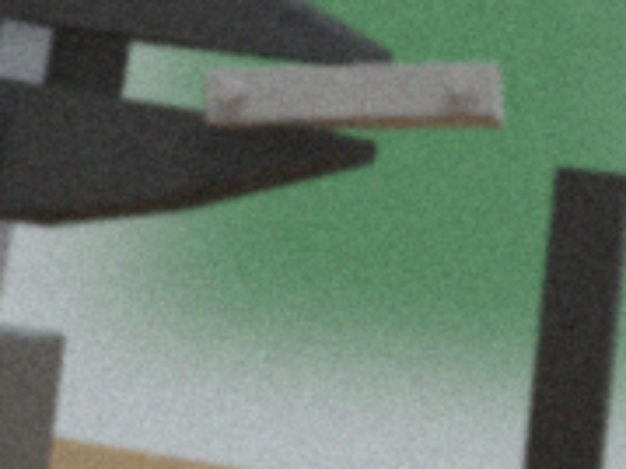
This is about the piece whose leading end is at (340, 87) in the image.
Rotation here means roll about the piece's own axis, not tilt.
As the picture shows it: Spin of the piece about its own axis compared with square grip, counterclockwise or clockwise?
counterclockwise
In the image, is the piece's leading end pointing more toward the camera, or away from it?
toward
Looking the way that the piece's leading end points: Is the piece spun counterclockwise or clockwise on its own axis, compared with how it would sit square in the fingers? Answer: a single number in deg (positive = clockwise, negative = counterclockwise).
11.3
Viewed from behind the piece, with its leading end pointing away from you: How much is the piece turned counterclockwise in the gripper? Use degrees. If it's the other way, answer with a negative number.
-11.3
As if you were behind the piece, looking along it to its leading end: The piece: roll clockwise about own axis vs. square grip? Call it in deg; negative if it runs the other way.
11.3
